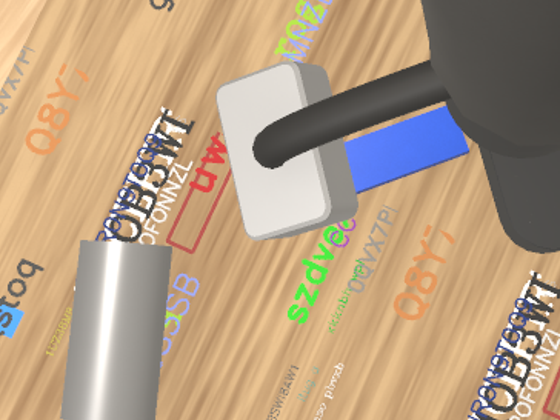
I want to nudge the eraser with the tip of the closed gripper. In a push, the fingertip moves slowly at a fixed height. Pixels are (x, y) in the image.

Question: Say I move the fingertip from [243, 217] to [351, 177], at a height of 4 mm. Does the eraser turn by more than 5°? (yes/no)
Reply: no
